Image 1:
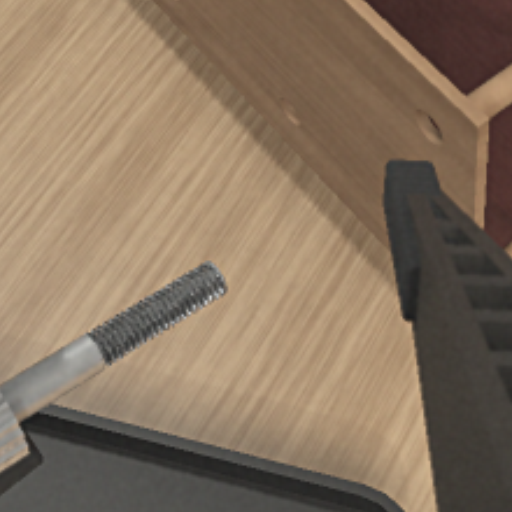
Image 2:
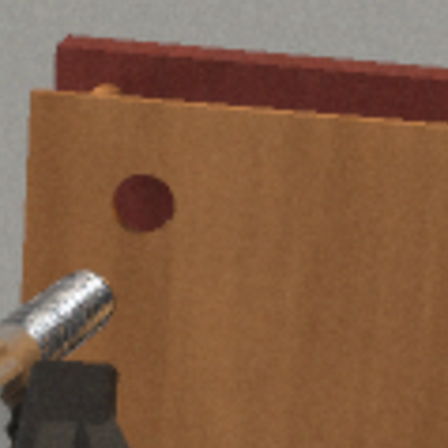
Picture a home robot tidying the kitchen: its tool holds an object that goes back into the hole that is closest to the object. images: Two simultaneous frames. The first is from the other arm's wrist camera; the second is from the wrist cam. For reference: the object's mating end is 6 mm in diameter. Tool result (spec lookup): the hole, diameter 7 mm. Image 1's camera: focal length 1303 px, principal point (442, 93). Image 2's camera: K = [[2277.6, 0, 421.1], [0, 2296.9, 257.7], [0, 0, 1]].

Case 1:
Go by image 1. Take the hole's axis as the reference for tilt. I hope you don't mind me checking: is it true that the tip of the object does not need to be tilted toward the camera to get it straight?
No
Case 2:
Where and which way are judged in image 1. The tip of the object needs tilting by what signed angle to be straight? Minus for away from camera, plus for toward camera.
+9°
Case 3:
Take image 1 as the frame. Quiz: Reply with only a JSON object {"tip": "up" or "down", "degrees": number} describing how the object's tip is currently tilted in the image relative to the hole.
{"tip": "down", "degrees": 4}
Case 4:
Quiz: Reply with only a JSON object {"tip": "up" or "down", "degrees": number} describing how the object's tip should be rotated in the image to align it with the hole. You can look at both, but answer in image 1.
{"tip": "up", "degrees": 4}
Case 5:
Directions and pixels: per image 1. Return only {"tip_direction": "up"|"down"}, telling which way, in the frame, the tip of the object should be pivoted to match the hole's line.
{"tip_direction": "up"}
